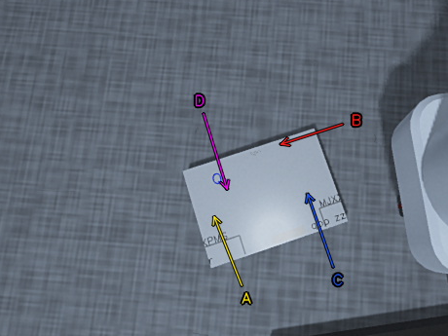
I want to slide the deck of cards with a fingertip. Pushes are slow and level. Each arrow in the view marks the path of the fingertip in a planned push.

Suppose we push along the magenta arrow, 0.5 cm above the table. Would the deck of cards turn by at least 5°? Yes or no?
Yes

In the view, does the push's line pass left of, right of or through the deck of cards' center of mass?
Left of it

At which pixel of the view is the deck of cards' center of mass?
(264, 197)

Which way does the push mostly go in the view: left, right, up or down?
down

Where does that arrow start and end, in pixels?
From (203, 113) to (227, 188)
